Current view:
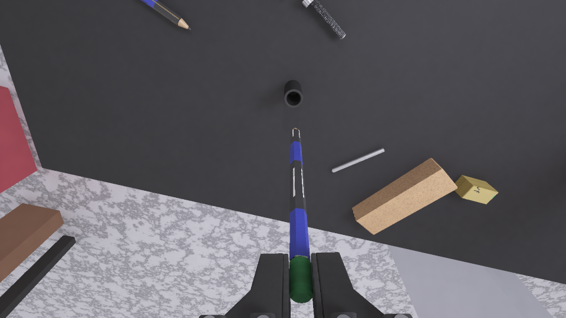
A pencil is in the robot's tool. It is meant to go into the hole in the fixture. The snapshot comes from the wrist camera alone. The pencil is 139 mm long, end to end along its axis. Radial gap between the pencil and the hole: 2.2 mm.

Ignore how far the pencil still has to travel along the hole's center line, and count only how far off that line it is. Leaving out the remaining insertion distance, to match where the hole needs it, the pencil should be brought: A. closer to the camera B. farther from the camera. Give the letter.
A
